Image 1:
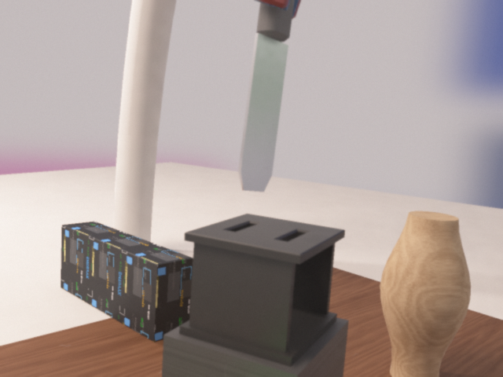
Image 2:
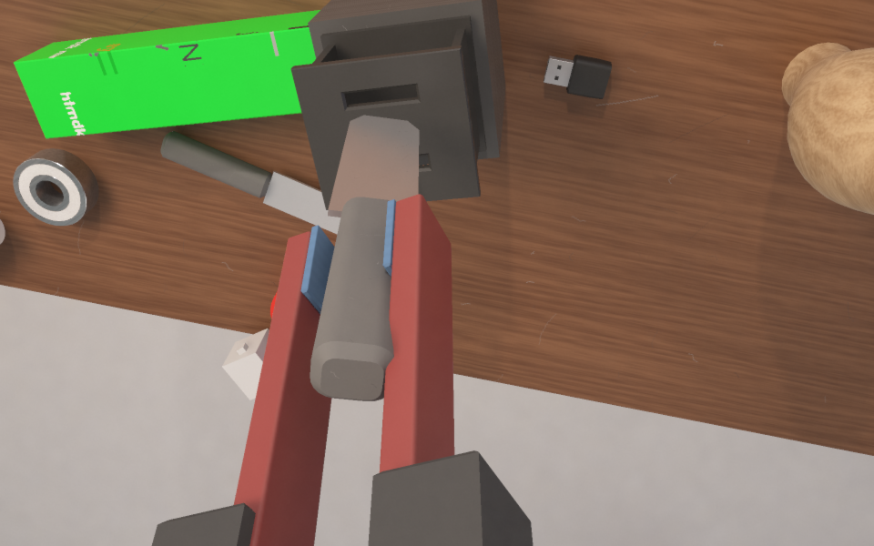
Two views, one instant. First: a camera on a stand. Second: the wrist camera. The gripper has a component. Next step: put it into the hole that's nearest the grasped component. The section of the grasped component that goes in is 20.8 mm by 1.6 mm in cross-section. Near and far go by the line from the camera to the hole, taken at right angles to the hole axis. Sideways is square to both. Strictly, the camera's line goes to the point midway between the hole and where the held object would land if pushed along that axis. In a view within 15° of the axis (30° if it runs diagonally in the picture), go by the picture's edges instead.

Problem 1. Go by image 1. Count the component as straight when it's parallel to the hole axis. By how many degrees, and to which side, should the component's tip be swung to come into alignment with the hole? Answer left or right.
3 degrees, right

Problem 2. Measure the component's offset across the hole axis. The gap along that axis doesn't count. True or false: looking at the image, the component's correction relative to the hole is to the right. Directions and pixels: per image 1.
False

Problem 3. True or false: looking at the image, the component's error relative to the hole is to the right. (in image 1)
True

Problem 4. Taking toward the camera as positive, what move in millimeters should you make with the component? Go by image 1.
2.5 mm

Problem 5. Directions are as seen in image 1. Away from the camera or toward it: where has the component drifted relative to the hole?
Away from it

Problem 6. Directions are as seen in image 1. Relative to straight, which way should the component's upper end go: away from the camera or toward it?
Its upper end should go toward the camera.

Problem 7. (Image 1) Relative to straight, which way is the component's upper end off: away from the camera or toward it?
Its upper end is off away from the camera.

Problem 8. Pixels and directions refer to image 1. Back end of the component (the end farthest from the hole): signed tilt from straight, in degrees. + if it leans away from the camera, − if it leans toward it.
6°
